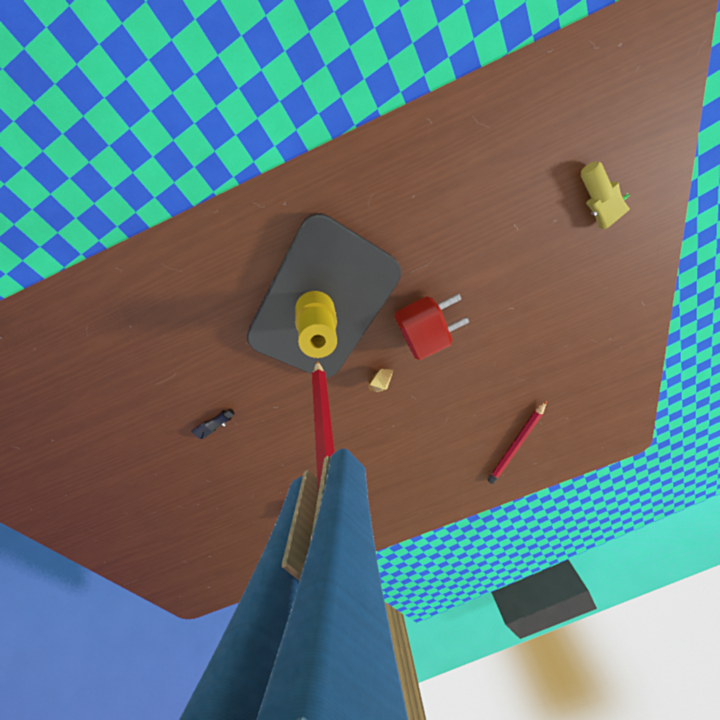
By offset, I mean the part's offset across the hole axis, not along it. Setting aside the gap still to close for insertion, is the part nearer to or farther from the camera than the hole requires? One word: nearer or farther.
farther
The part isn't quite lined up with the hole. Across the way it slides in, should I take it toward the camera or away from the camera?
toward
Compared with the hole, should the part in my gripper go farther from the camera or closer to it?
It should go closer to the camera.
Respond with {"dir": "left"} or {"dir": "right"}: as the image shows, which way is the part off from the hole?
{"dir": "left"}
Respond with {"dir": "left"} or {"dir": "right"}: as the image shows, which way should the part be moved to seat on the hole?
{"dir": "right"}
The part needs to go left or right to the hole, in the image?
Right
